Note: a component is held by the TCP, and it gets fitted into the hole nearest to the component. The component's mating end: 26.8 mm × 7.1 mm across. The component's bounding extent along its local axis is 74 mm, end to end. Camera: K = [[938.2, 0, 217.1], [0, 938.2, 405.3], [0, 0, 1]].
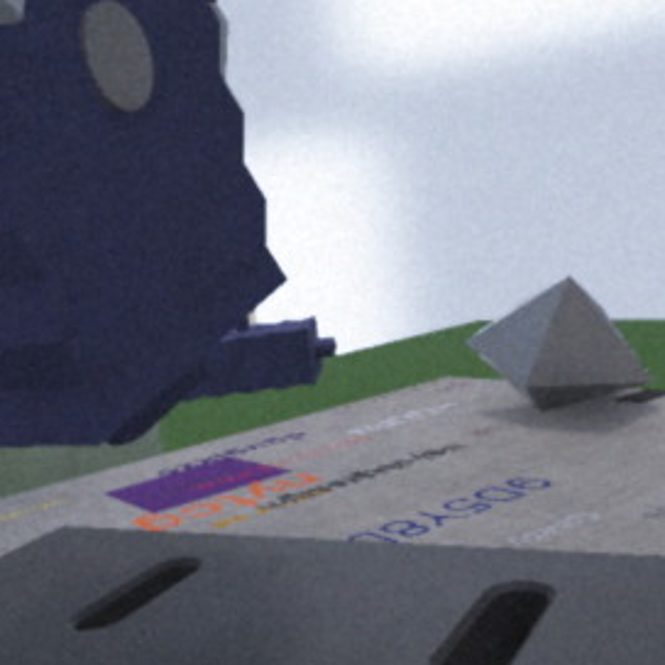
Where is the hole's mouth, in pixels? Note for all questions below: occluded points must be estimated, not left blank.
(138,591)

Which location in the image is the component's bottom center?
(158,406)

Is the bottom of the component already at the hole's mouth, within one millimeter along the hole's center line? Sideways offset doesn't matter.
no

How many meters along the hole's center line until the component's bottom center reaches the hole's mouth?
0.0264 m

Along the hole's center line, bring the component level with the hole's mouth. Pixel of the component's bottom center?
(185,562)

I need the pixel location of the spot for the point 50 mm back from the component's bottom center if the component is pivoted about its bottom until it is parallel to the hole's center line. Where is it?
(104,85)

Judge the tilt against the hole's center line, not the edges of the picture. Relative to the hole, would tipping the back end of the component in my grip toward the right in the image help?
Yes

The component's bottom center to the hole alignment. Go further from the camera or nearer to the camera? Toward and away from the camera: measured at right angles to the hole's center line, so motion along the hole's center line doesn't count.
nearer

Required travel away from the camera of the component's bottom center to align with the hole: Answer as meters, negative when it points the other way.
-0.0094

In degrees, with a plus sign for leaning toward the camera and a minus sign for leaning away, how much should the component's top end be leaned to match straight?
-12°

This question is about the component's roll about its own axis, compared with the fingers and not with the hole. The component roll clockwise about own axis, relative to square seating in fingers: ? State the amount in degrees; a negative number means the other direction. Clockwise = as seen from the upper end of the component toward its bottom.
19
